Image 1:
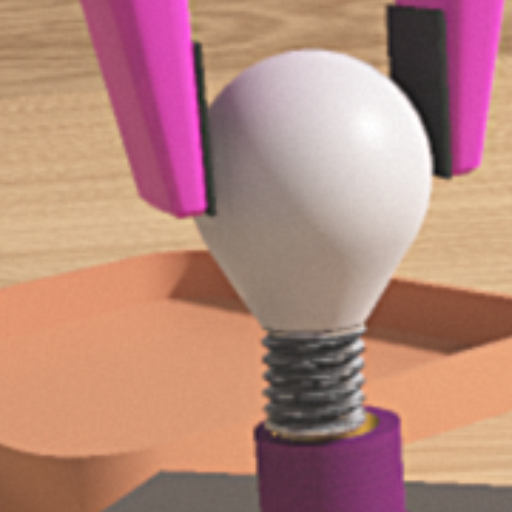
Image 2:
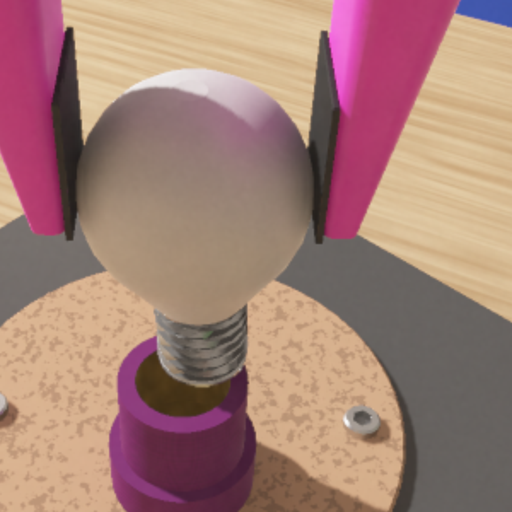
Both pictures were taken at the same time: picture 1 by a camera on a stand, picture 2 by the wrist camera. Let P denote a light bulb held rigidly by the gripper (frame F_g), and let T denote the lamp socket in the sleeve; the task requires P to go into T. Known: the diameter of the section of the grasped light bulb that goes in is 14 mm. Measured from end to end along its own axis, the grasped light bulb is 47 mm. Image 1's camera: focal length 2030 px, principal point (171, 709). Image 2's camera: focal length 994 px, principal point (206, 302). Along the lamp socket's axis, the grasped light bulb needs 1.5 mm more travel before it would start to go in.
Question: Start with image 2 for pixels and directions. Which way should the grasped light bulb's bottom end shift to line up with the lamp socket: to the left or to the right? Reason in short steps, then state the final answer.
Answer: Lower end at (203, 354), lamp socket at (182, 379)
Gap along the axis ≈ 1.5 mm
Pushed straight in, it lands at (203, 360)
Its miss has a component of 20.0 px to the right
Scale that way ≈ 6.54 px/mm
Offset = 20.0 / 6.54 = 3.1 mm
Answer: left
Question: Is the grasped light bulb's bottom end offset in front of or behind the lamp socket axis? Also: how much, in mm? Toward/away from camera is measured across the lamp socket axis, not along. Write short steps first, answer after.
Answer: Image 2: lower end at (203, 354), lamp socket at (182, 379)
Image 1: lower end at (314, 424), lamp socket at (326, 424)
Let g be the gap along the axis, d the offset away from image 2's camera, and s the offset to the right in image 2
s ≈ 3.1 mm
In image 2 it looks 3.9 mm out along the axis: 0.64 g + 0.76 d - 0.01 s = 3.9
In image 1 it looks 0.2 mm out along the axis: 0.96 g - 0.26 d - 0.09 s = 0.2
Solving: g = 1.5 mm, d = 3.9 mm
Answer: behind, 3.9 mm
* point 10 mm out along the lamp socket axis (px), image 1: (321, 352)
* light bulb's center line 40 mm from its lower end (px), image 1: (307, 113)
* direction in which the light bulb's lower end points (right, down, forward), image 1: [0.05, 0.92, 0.38]
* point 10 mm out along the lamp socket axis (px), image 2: (182, 334)
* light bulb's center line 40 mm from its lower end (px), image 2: (192, 141)
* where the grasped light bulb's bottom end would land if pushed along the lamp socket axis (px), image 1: (315, 435)
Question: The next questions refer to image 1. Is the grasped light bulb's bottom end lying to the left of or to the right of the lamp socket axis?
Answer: left
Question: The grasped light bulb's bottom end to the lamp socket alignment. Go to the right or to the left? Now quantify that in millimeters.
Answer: right, 1.6 mm
